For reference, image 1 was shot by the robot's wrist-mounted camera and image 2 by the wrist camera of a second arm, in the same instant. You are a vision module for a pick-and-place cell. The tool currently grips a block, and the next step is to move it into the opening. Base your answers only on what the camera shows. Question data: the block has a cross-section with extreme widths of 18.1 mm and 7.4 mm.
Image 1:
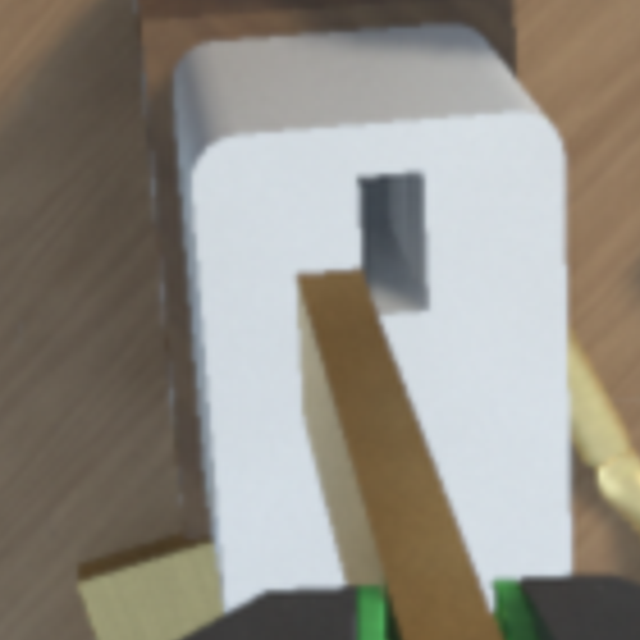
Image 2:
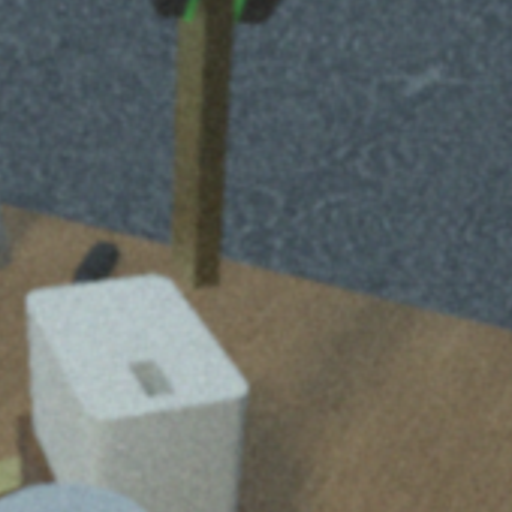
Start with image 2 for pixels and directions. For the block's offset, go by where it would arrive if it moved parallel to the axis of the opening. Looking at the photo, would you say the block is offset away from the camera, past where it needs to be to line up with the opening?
Yes
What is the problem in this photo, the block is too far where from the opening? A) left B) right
B
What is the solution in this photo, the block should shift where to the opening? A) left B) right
A
